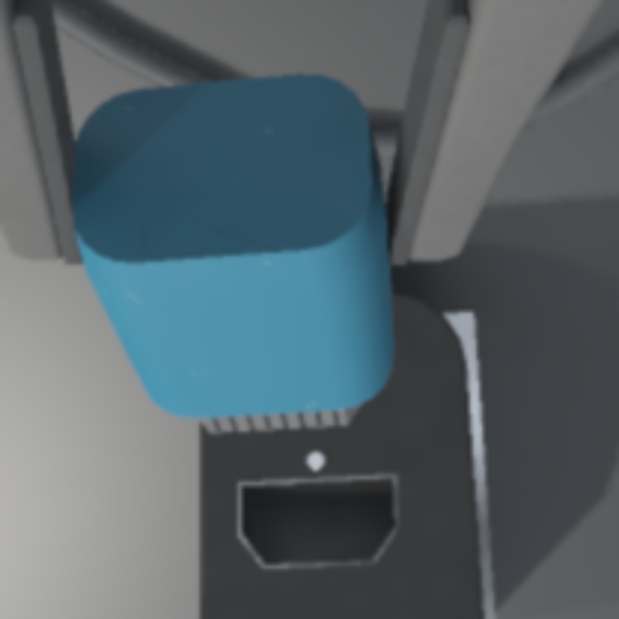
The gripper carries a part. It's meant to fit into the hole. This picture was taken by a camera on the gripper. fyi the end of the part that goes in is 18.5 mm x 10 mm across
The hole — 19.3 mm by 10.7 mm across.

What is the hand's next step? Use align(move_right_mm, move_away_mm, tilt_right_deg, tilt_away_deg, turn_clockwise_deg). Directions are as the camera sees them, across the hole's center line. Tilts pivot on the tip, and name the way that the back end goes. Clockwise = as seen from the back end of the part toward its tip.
align(0.1, 0.2, 0, 0, 0)

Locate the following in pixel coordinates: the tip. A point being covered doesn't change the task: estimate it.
[277, 381]

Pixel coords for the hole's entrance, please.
[317, 522]

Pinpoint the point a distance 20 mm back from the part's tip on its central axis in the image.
[250, 282]

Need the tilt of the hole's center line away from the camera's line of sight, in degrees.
19

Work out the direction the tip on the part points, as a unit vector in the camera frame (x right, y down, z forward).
[0.15, 0.33, 0.93]

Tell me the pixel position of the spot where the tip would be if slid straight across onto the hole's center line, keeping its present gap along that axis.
[278, 379]

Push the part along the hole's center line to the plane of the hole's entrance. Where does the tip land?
[316, 523]

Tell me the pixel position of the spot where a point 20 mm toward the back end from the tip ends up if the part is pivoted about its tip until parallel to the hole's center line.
[250, 282]
